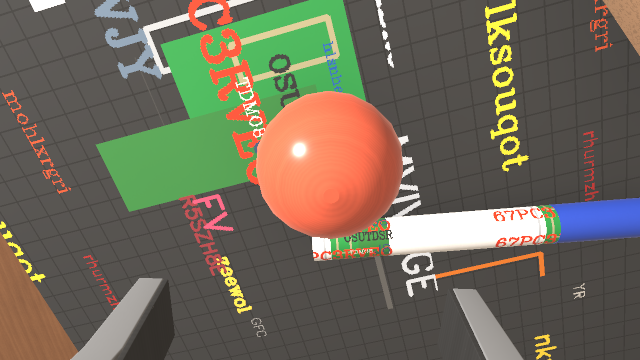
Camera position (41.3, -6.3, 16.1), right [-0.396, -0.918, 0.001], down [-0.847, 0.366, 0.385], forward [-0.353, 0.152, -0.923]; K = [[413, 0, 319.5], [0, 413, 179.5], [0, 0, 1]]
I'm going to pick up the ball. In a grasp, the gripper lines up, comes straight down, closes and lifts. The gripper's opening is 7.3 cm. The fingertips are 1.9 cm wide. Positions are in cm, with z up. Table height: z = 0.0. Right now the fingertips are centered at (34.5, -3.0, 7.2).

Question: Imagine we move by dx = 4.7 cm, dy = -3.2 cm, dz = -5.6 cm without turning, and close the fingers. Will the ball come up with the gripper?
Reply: No.

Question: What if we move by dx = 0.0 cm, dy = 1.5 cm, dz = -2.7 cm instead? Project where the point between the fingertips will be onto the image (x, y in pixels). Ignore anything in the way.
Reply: (268, 272)

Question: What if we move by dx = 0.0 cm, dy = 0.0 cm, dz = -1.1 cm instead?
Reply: (308, 286)

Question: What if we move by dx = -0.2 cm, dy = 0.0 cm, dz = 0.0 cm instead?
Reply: (310, 317)

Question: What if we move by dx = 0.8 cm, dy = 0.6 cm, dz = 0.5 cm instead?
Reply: (274, 308)

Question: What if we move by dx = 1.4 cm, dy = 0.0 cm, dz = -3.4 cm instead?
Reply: (293, 211)

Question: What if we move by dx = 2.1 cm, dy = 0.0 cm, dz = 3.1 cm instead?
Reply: (256, 344)

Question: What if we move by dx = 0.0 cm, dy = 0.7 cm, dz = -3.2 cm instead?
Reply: (291, 256)
